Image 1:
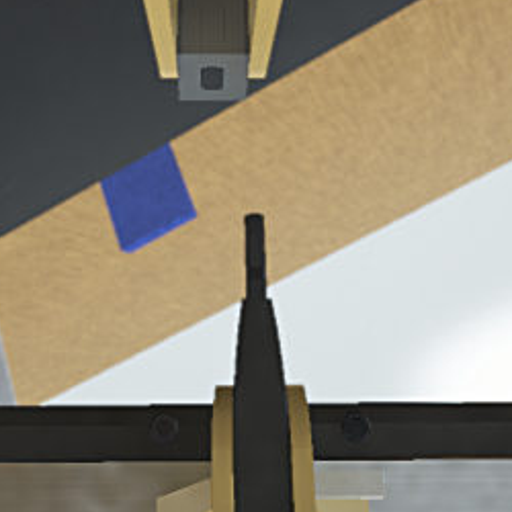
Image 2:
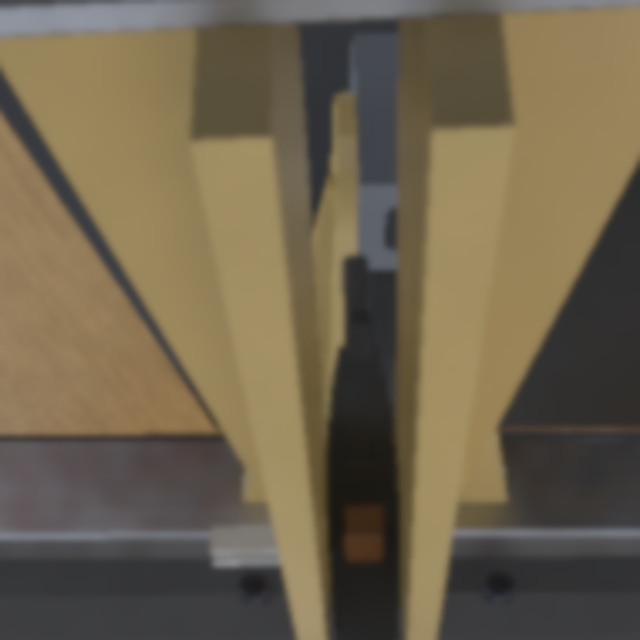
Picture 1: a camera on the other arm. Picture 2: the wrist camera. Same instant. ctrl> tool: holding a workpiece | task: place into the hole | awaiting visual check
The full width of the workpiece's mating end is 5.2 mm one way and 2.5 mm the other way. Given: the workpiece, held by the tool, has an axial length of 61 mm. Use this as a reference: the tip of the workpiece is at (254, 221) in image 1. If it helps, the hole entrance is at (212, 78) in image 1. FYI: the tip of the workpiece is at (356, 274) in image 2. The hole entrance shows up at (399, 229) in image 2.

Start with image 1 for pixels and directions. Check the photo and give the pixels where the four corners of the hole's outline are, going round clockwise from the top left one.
(200, 66), (225, 66), (224, 89), (201, 89)
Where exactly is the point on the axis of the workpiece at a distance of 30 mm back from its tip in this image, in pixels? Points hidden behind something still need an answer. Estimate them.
(263, 502)
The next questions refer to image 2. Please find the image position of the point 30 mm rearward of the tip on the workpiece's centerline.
(364, 557)
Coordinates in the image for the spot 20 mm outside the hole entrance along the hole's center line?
(408, 378)
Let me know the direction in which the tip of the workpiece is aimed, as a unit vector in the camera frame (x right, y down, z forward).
[-0.01, -0.88, 0.47]
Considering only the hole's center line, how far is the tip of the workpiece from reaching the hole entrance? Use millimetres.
15.2 mm
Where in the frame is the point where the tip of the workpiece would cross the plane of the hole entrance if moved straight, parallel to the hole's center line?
(352, 159)
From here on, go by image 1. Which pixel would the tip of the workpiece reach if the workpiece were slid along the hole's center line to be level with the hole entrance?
(250, 111)
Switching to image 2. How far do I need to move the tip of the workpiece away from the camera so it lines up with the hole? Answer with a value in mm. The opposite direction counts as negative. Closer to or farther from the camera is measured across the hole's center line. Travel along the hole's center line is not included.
9.3
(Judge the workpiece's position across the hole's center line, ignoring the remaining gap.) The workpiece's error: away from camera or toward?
Toward the camera.
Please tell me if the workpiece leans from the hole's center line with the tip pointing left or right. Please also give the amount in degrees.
0°
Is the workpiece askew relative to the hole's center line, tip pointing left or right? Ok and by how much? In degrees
0°
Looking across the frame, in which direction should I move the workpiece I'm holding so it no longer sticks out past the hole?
To the right.
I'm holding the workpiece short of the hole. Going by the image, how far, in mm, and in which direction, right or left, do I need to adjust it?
4.4 mm, right
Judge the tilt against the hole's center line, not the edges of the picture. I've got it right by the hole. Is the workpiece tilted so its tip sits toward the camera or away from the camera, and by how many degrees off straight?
Tip toward the camera, 2°
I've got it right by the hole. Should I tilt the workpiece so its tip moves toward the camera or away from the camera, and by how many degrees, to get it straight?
Tip away from the camera, 2°
